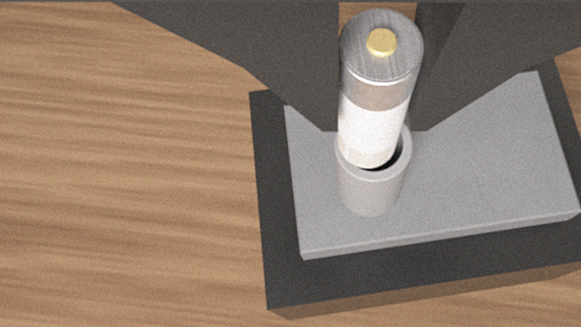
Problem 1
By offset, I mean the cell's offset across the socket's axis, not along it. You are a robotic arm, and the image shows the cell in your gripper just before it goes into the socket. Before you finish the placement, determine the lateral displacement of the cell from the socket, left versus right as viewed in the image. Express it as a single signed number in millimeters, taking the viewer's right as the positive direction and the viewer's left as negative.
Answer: -1.7 mm
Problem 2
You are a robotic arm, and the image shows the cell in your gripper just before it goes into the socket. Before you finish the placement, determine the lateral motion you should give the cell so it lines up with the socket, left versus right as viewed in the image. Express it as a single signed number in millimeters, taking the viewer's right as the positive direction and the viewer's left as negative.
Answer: +1.7 mm
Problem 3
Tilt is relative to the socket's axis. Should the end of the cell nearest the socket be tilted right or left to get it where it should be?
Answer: right
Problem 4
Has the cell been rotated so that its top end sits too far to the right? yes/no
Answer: yes
